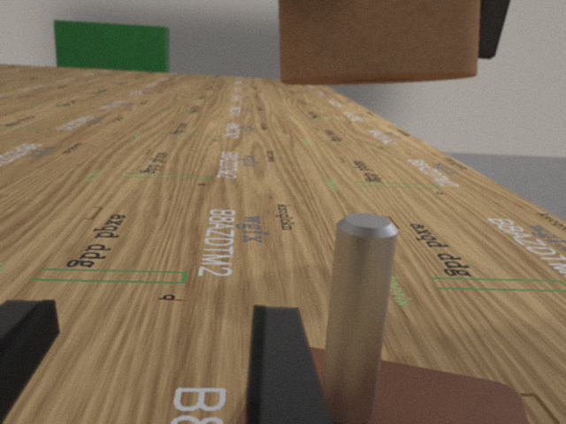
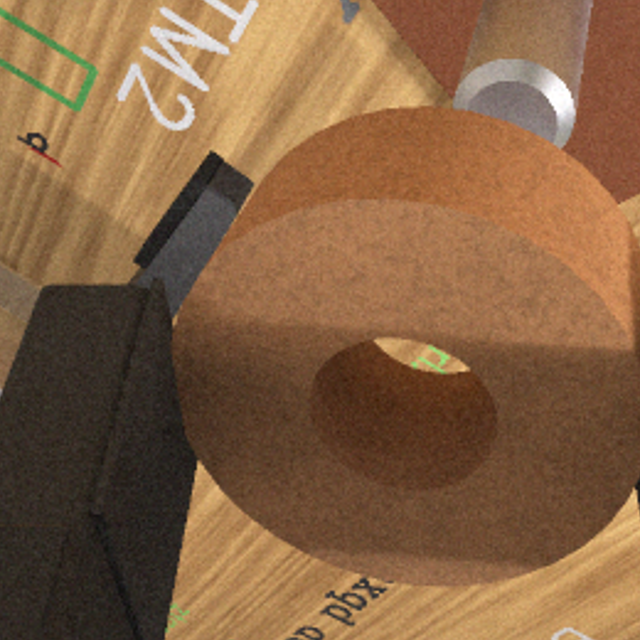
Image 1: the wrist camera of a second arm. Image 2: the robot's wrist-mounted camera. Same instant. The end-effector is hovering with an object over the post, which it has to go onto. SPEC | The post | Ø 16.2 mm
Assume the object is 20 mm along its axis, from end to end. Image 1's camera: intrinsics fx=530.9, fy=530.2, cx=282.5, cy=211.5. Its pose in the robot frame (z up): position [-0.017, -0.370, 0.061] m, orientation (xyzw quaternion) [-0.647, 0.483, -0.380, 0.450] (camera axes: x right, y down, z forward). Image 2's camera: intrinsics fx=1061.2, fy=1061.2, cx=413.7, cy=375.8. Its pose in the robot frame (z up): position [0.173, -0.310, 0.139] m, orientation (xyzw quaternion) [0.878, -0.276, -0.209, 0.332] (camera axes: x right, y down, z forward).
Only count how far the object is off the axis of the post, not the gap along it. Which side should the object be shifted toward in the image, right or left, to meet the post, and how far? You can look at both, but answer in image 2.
Right, 4 mm

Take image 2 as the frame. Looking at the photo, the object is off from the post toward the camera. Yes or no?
No

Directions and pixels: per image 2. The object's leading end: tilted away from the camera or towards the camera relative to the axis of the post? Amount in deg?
away, 8 deg

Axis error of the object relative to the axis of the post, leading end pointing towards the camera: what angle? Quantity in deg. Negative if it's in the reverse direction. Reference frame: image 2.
-8
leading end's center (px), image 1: (375, 80)
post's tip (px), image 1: (367, 220)
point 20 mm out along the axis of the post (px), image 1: (376, 145)
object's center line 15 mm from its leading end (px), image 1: (376, 14)
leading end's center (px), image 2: (436, 305)
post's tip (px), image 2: (511, 123)
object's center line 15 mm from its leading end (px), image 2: (411, 388)
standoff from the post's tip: 36 mm
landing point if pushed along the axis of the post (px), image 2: (482, 127)
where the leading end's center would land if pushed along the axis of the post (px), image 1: (360, 223)

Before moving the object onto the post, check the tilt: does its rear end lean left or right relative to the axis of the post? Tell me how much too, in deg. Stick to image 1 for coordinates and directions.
left, 6 deg

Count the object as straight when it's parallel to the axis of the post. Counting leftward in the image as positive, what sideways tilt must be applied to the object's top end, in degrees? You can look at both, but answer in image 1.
-6°

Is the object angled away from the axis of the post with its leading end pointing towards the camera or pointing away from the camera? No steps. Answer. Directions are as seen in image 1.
towards

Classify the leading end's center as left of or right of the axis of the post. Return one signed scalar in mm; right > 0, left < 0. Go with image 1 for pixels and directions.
-2

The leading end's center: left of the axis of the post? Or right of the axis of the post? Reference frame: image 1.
left
